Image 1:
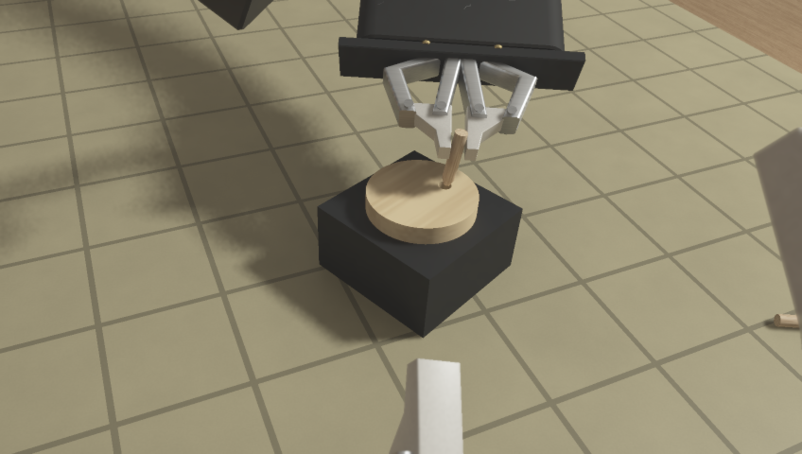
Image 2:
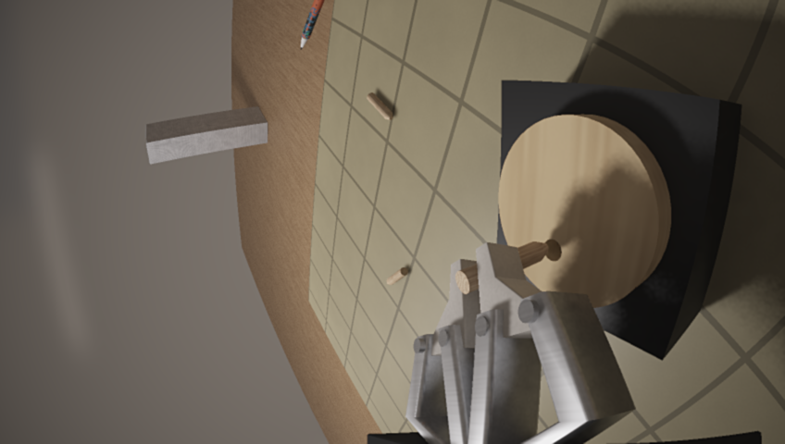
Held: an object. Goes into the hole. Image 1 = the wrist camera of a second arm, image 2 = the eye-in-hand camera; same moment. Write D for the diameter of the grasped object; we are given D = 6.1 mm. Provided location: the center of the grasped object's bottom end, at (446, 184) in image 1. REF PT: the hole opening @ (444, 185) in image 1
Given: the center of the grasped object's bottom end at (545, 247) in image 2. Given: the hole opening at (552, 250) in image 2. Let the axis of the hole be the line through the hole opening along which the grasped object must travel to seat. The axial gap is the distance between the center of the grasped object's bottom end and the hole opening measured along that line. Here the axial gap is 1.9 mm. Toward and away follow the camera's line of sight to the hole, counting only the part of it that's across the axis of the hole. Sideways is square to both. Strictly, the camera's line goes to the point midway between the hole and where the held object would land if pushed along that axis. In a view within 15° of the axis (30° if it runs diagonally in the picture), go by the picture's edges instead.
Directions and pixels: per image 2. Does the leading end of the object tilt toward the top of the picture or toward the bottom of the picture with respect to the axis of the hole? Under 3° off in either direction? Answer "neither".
neither

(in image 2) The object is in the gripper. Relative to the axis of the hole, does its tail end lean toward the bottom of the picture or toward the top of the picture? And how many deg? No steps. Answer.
0°

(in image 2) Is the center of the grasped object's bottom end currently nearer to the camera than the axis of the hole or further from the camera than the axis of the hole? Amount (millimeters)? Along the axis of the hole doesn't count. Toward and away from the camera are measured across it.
0.6 mm further

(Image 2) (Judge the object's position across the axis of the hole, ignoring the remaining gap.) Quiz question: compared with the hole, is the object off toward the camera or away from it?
Away from it

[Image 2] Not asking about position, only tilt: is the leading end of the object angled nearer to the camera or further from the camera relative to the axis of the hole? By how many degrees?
8° nearer

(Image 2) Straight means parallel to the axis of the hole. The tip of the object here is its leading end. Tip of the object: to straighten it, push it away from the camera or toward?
Away
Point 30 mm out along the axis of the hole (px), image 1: (451, 131)
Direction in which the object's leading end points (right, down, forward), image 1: [-0.18, 0.74, 0.64]
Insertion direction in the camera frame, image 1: [-0.05, 0.76, 0.65]
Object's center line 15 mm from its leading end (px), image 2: (505, 264)
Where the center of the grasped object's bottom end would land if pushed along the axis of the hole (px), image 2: (548, 246)
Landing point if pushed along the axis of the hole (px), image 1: (446, 187)

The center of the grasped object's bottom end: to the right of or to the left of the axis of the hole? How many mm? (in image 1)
0.7 mm right

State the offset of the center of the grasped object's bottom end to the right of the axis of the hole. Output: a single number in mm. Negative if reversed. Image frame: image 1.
0.7
